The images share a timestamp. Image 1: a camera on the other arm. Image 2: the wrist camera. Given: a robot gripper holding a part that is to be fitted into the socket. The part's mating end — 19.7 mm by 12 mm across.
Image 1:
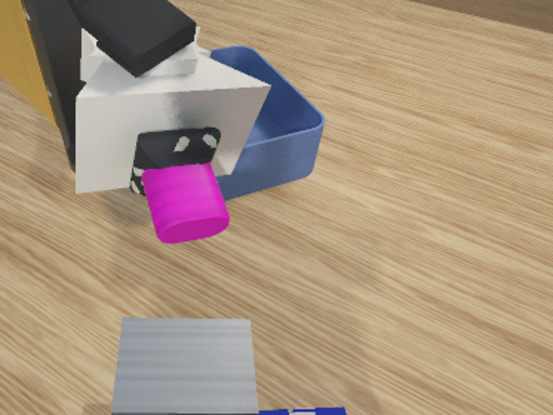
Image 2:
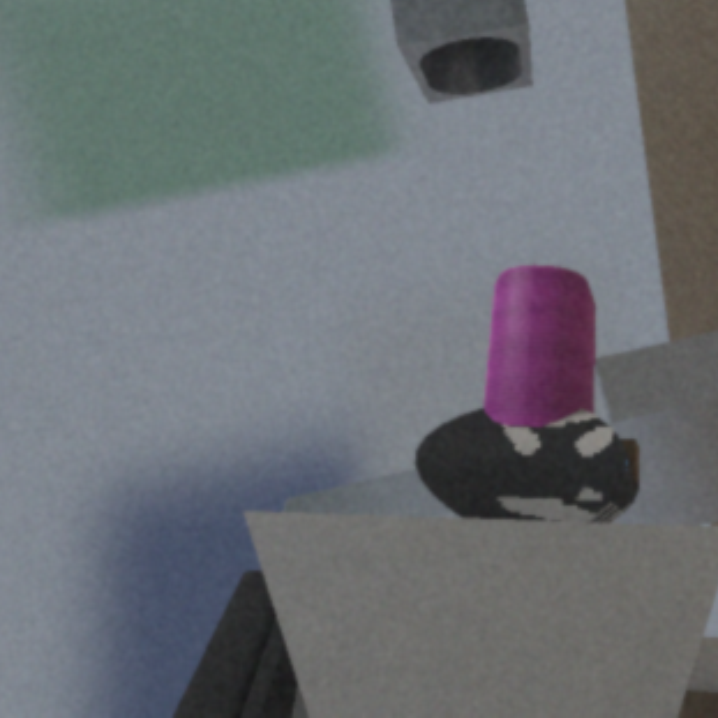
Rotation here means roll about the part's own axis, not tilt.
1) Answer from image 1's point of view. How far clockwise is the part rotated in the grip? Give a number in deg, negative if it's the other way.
8
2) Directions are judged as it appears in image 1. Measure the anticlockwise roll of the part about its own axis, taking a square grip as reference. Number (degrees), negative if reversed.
-8
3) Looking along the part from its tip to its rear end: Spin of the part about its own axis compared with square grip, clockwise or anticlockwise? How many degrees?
clockwise, 8 deg
